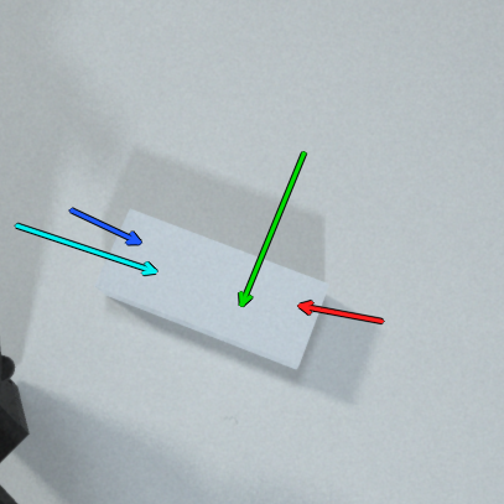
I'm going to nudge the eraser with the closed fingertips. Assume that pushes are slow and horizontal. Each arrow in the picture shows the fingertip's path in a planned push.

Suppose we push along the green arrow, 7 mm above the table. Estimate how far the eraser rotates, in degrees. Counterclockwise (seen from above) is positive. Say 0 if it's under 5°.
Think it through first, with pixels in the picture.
The push goes from [303, 153] to [241, 304].
In the picture, it goes mostly down.
The center of mass is at [214, 289].
The push's line passes right of the center of mass.
Pushing down, right of the center of mass, turns it clockwise.
Answer: -32
